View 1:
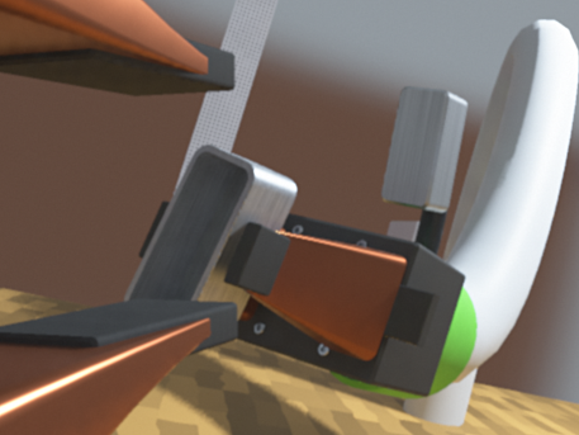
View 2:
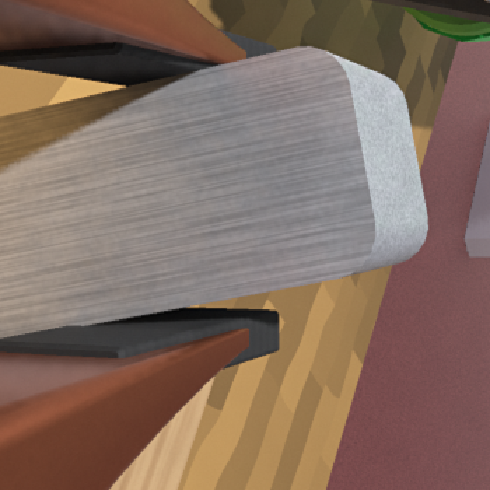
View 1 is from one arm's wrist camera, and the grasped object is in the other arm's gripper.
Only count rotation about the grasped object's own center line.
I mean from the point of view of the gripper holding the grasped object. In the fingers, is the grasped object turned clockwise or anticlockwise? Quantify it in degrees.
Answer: anticlockwise, 10.2°
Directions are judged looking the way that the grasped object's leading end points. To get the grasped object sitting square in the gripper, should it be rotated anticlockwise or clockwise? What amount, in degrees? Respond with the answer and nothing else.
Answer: clockwise, 10.2°
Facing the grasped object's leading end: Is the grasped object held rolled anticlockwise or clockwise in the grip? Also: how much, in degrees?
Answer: clockwise, 10.2°
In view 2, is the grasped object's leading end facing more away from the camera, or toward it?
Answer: away
